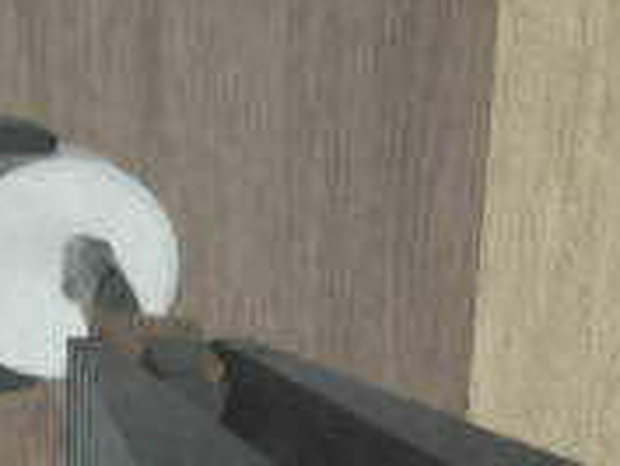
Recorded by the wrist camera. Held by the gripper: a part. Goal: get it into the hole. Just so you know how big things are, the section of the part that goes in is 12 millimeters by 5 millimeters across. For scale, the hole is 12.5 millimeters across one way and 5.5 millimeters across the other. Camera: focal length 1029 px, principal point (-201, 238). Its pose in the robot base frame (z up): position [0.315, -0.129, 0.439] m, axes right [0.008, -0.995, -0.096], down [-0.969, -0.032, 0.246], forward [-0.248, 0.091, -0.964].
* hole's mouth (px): (80, 269)
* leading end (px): (92, 270)
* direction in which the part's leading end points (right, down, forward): [0.10, -0.35, 0.93]
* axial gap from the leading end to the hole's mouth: 9.7 mm
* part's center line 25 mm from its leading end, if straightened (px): (130, 320)
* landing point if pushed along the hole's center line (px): (80, 254)
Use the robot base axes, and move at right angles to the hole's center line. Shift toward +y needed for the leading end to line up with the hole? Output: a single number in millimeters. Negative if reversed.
-0.2
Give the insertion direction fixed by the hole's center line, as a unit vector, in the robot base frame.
[0.00, 0.03, -1.00]
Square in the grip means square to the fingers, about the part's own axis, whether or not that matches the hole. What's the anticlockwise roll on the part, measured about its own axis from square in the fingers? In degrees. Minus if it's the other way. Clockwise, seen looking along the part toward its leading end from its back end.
-4
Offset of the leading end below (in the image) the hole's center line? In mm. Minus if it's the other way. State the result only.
-2.6
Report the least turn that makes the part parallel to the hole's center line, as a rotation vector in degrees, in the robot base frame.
[2, 6, 0]
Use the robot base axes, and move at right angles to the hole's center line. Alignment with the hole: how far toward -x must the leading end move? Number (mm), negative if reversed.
2.6
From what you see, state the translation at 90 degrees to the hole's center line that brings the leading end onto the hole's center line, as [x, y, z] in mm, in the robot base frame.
[-2.6, -0.2, 0.0]
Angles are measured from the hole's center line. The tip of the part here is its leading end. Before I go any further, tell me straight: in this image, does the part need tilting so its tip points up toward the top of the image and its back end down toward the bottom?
No
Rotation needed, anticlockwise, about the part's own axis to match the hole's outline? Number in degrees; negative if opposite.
4
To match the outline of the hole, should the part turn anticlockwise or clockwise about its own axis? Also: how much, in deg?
anticlockwise, 4 degrees
